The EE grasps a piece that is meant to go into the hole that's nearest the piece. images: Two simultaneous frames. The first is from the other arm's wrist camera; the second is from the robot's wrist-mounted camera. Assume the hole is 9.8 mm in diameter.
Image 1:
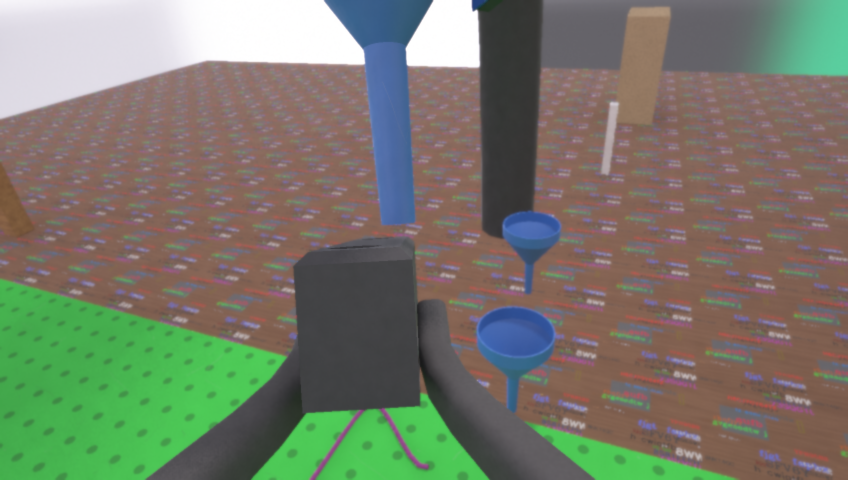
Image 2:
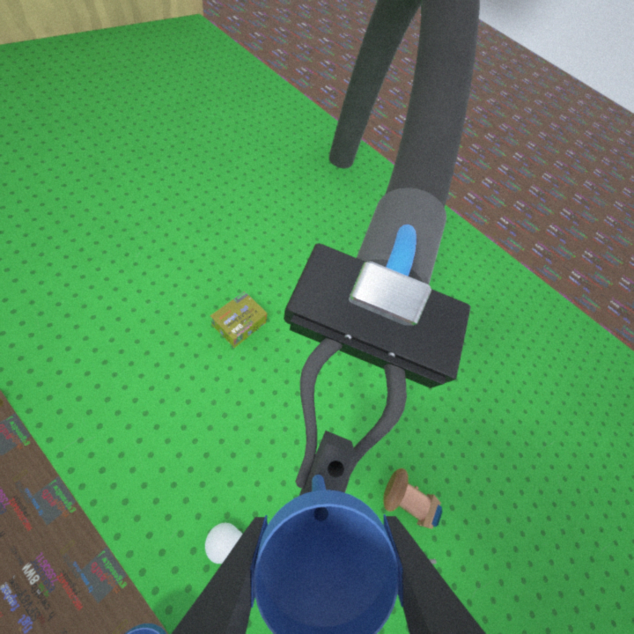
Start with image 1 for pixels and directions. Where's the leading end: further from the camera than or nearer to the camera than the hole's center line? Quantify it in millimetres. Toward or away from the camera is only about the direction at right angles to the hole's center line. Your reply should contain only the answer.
further, 8 mm

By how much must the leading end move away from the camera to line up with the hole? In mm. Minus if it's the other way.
-8

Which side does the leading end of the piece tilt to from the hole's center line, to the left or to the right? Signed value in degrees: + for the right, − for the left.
+1

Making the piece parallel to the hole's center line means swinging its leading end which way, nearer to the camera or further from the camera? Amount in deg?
nearer, 2 degrees
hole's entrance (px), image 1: x=354, y=247
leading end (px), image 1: x=398, y=223
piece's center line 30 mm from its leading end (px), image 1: x=386, y=68
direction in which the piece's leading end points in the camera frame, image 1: [0.08, 0.99, 0.08]
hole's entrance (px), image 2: x=335, y=469
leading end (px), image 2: x=318, y=480
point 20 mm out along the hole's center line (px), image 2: x=338, y=486
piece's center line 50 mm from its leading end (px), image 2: x=323, y=535
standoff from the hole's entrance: 4 mm
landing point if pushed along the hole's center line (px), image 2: x=318, y=477
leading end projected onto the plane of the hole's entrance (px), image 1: x=399, y=242
